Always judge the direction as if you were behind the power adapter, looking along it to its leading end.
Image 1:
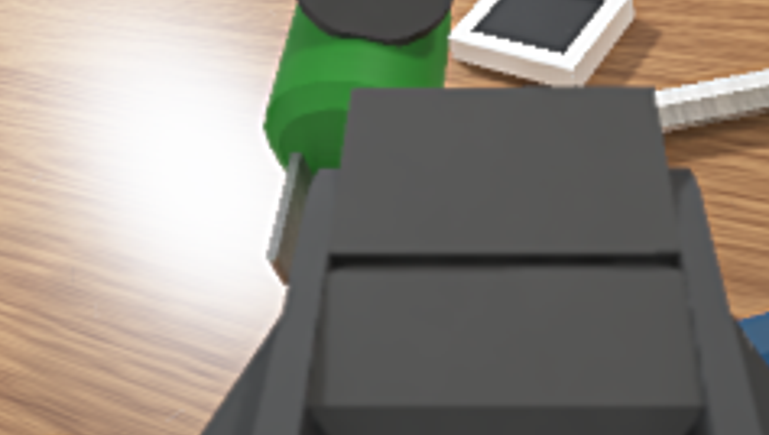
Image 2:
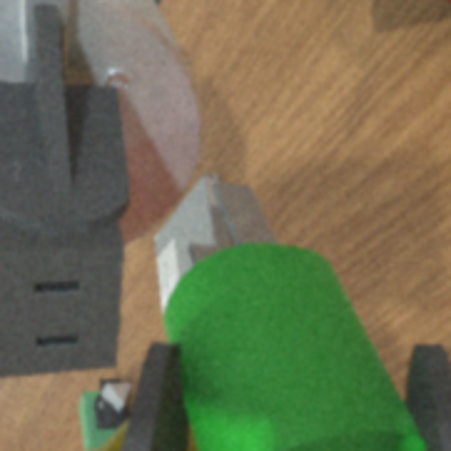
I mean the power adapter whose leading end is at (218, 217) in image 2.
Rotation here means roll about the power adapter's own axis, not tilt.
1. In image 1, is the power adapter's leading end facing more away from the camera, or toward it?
Toward
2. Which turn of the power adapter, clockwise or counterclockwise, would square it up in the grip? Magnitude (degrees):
Counterclockwise, 23 degrees
